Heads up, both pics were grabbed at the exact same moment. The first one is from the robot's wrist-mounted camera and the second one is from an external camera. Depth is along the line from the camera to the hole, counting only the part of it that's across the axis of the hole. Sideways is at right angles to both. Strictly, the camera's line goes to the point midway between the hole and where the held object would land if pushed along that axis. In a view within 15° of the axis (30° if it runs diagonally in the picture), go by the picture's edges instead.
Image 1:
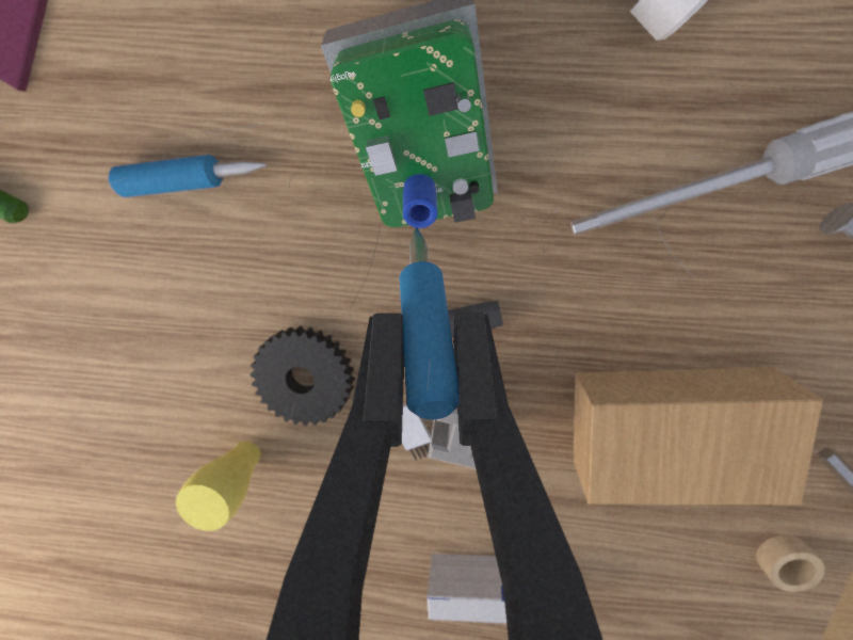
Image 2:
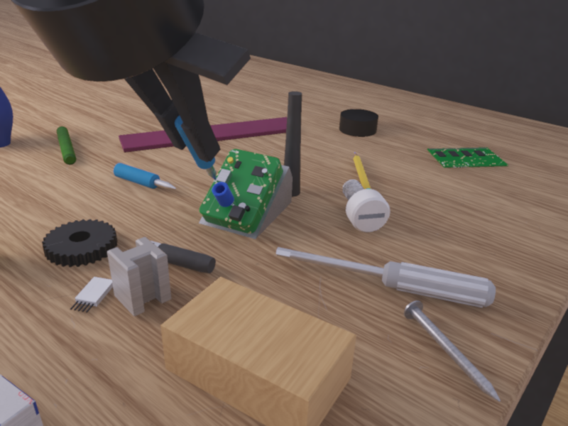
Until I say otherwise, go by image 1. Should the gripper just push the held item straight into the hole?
No. Swing the held item's tail end 3 degrees to the left, pivoting on its tip. Move the held item 1 mm to the right and 1 mm further from the camera. Then push it straight in.
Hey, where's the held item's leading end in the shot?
(416, 228)
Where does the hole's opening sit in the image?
(420, 214)
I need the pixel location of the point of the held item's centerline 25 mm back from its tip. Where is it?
(421, 281)
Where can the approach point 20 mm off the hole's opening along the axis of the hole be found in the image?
(420, 252)
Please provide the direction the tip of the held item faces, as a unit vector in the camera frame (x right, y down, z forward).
[-0.08, -0.76, 0.64]
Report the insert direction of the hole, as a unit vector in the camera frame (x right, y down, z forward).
[-0.02, -0.76, 0.65]
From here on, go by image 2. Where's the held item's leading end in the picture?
(215, 179)
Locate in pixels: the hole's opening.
(219, 188)
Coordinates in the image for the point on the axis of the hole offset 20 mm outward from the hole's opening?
(211, 172)
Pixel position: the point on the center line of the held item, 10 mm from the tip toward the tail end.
(211, 172)
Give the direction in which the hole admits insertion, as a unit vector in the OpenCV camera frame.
[0.20, 0.50, 0.84]
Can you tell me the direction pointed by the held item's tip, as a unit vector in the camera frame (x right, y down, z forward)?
[0.16, 0.47, 0.87]
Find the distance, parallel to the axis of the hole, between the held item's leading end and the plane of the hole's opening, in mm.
9 mm
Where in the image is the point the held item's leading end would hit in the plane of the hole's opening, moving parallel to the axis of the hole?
(219, 186)
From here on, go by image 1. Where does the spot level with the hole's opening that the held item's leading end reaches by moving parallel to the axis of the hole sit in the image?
(416, 212)
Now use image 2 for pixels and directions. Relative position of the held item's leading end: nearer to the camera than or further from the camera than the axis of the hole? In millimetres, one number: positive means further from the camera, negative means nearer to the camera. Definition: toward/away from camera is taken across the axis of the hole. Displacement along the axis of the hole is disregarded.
2
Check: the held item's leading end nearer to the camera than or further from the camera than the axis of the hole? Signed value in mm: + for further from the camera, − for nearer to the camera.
2
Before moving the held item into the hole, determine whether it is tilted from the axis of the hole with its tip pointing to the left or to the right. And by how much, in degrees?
1 degree left
